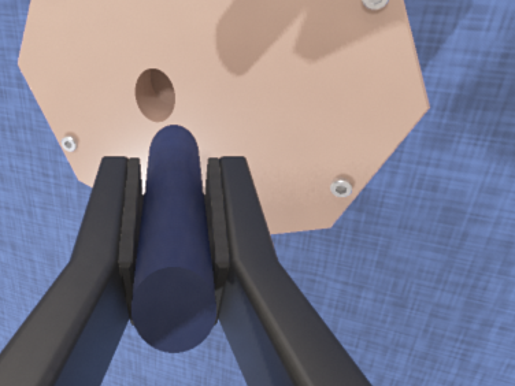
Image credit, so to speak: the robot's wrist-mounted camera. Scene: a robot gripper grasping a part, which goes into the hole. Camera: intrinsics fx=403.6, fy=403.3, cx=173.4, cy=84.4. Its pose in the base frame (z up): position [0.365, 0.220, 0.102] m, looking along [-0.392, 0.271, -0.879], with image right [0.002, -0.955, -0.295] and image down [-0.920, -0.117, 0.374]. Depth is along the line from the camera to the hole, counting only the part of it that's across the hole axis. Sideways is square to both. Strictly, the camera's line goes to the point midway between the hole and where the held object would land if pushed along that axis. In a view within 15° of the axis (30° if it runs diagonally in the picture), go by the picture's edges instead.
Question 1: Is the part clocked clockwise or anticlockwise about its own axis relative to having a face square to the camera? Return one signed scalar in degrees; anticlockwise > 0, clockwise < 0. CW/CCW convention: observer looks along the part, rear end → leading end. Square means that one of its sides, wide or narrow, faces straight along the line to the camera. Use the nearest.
0
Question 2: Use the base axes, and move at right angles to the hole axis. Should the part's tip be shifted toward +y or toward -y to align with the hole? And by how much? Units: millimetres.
+y, 10.5 mm
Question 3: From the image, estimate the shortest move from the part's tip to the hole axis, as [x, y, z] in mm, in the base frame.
[3.7, 10.5, 0.0]
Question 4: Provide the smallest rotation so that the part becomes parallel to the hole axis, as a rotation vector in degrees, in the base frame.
[-17, -2, 0]
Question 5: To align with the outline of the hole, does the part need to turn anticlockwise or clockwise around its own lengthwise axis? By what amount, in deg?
0°
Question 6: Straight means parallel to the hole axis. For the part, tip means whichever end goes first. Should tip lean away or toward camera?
toward
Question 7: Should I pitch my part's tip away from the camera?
No.
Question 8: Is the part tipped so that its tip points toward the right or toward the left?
Its tip points toward the left.
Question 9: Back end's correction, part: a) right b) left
b
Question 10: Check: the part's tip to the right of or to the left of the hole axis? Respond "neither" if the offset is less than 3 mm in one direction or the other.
Right
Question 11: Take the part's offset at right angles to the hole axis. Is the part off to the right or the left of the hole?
It's off to the right.
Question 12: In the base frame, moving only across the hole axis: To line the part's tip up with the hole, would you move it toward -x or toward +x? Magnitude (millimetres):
+x, 3.7 mm
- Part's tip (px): (173, 156)
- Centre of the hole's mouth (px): (154, 95)
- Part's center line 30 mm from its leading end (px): (173, 277)
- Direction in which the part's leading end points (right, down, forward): [0.00, -0.36, 0.93]
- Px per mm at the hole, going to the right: 4.1
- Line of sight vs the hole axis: 31°
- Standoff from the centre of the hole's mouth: 18.3 mm
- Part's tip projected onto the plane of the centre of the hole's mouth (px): (196, 115)
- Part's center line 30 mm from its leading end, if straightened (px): (107, 274)
